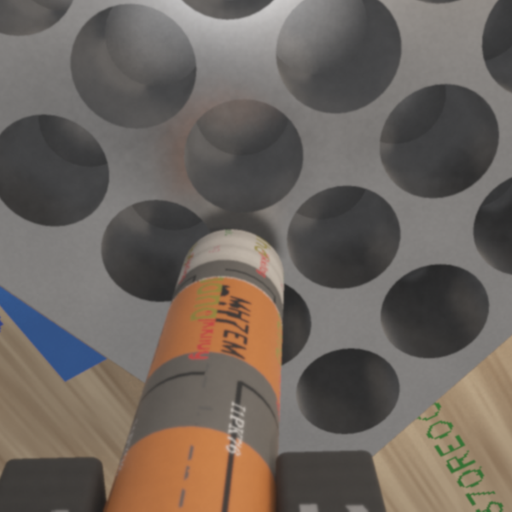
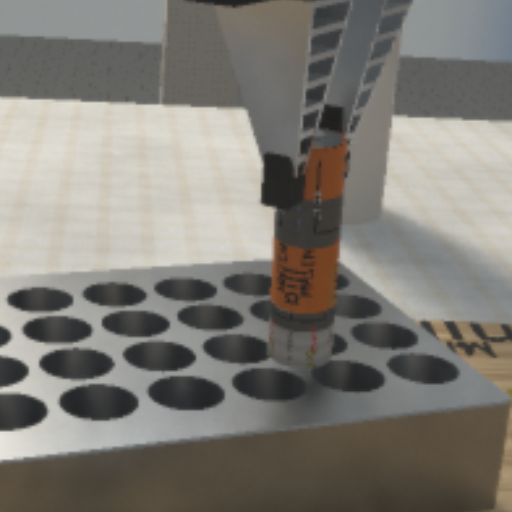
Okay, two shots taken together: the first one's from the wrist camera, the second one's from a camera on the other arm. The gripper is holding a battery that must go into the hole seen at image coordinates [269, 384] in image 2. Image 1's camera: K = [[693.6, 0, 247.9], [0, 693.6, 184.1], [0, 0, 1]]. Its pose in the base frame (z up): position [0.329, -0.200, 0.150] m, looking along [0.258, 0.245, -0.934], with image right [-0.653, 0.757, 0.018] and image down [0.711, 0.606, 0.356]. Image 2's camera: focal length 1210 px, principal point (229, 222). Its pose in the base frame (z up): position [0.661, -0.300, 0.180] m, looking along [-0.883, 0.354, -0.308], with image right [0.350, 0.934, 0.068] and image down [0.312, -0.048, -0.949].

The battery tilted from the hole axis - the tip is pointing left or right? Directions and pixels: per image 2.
right
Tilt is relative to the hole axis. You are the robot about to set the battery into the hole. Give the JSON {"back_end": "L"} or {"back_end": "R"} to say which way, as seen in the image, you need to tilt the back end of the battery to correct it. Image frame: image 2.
{"back_end": "R"}
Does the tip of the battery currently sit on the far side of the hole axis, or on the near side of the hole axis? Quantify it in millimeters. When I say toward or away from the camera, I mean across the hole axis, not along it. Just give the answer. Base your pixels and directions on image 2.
far side, 11.8 mm
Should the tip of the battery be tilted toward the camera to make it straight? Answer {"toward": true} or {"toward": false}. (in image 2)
{"toward": true}
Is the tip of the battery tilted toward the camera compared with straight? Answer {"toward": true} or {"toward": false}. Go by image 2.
{"toward": false}
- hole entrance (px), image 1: (158, 252)
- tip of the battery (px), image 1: (233, 274)
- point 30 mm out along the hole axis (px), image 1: (136, 345)
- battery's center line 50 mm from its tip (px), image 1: (196, 487)
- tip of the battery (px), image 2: (299, 354)
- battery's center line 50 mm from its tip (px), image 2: (309, 190)
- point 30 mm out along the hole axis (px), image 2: (278, 283)
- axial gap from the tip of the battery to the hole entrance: 4.7 mm
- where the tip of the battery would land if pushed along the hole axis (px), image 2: (298, 369)
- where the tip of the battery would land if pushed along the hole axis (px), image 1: (233, 262)
